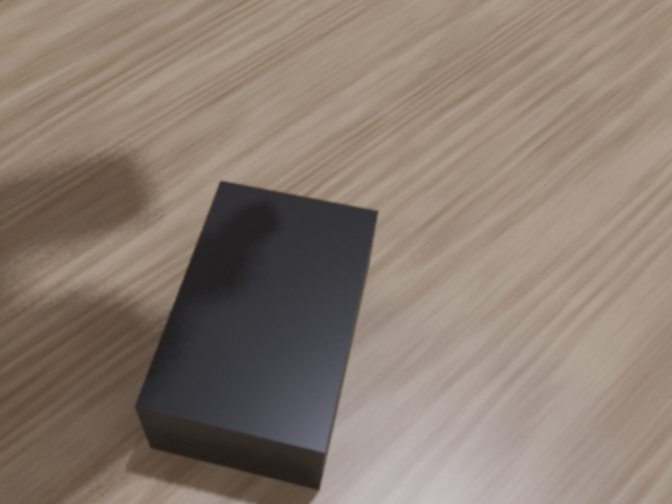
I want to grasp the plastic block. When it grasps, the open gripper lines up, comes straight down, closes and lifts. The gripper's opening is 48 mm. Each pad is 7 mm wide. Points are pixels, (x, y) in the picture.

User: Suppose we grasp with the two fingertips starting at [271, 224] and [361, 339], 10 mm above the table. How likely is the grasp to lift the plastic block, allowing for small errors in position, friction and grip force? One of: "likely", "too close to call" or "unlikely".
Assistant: unlikely
